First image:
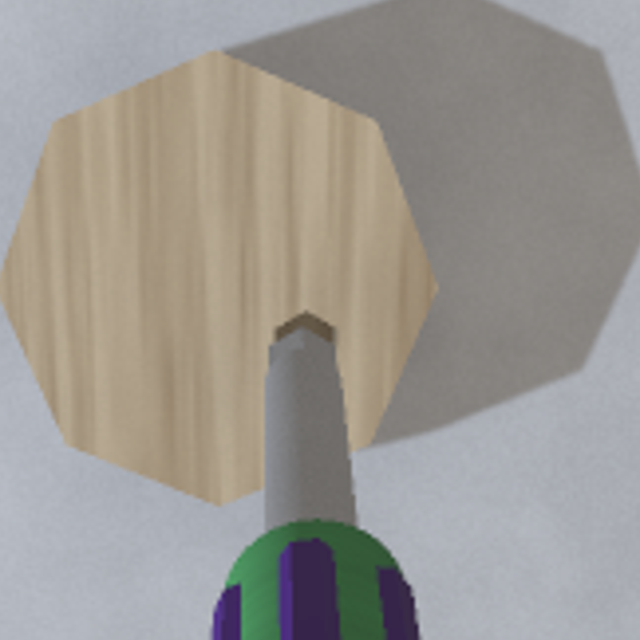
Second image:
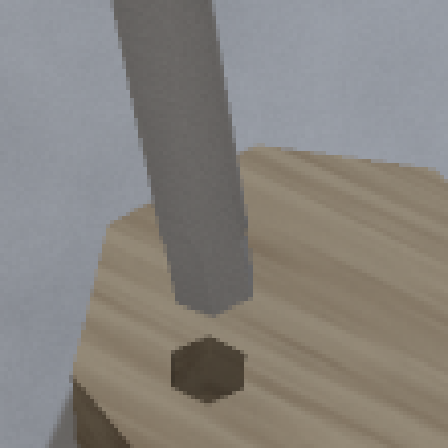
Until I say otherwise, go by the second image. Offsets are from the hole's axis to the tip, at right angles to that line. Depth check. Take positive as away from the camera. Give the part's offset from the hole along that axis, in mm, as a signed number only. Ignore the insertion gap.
+1

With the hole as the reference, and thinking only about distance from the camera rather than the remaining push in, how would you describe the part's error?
Further from the camera than the target

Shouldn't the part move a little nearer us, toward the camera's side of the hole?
Yes

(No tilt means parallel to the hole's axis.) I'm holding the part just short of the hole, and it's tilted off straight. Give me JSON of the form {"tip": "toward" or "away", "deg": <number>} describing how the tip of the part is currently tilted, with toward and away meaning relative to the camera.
{"tip": "toward", "deg": 5.4}

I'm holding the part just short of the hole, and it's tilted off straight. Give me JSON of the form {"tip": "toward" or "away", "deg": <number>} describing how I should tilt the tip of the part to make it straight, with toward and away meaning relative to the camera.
{"tip": "away", "deg": 5.4}

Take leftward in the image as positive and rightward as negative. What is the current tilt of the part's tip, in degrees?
-8.3°

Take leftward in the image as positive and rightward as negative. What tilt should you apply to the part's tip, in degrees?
8.3°
